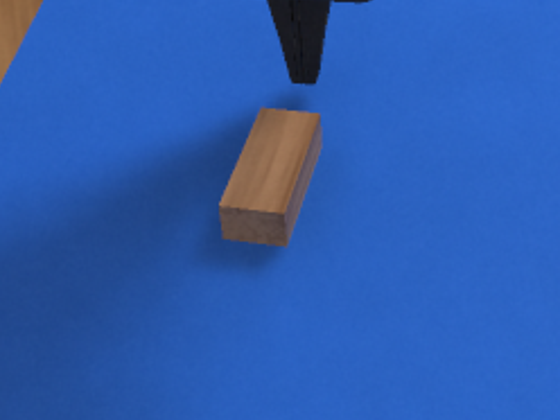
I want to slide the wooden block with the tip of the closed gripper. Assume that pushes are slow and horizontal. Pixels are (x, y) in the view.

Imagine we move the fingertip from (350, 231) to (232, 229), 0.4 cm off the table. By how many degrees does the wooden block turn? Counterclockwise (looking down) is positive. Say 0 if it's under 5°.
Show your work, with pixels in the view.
In the view, it goes mostly left.
The center of mass is at (273, 174). Projected to the push's height, it's at (274, 180).
The push's line passes below the center of mass.
Pushing left, below the center of mass, turns it clockwise.
Answer: -38
